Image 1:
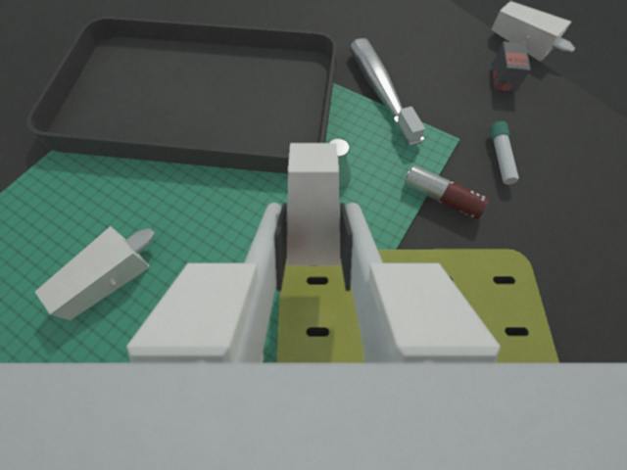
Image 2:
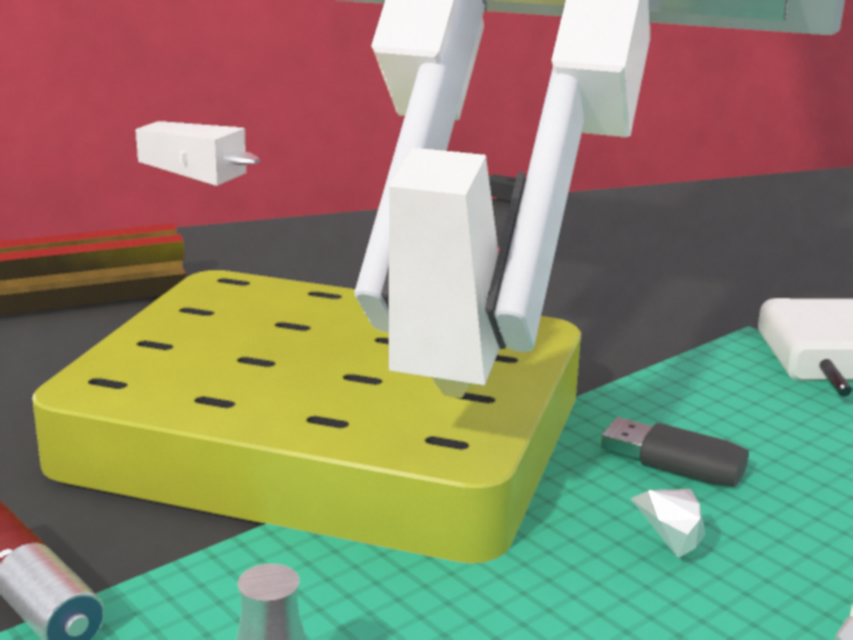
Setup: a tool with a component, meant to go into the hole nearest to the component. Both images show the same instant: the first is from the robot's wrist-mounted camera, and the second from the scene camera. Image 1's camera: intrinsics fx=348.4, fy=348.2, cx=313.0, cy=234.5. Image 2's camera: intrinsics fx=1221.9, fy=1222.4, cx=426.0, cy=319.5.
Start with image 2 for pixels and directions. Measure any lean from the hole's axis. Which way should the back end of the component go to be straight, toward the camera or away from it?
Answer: Away from the camera, by 14°.
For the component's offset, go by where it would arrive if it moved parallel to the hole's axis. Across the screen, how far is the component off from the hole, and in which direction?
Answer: 1.1 mm to the right
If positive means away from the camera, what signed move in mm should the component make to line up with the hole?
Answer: +3.5 mm
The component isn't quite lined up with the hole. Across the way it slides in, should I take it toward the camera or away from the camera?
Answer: away
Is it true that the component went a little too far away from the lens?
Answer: No
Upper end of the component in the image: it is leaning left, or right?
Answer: left
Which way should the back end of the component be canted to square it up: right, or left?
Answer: It should be canted right.
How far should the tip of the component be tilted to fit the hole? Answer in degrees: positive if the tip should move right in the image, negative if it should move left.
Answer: -4°
